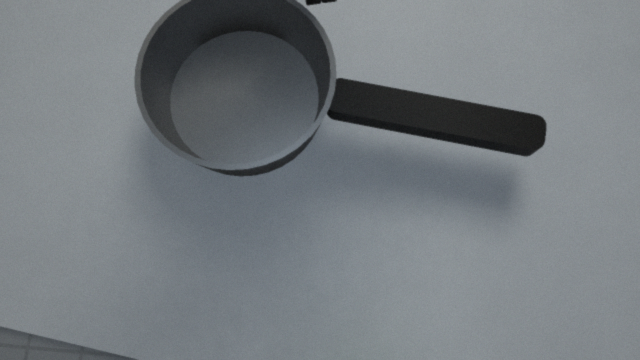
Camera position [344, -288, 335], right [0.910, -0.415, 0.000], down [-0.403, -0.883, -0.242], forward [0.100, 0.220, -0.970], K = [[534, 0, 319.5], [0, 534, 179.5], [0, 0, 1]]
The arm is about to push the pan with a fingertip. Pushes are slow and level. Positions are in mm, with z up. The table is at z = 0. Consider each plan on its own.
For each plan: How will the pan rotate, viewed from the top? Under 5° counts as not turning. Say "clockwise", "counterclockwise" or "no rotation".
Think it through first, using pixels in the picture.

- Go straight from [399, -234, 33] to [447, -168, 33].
Center of mass: [259, 93]
Path: [368, 185] to [391, 60]
Looking along the push, its line passes 78 mm right of the center of mass.
Pushing on the right turns it counterclockwise.
Answer: counterclockwise

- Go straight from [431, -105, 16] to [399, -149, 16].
Center of mass: [259, 93]
Path: [324, 3] to [308, 75]
Looking along the push, its line passes 28 mm left of the center of mass.
Pushing on the left turns it clockwise.
Answer: clockwise
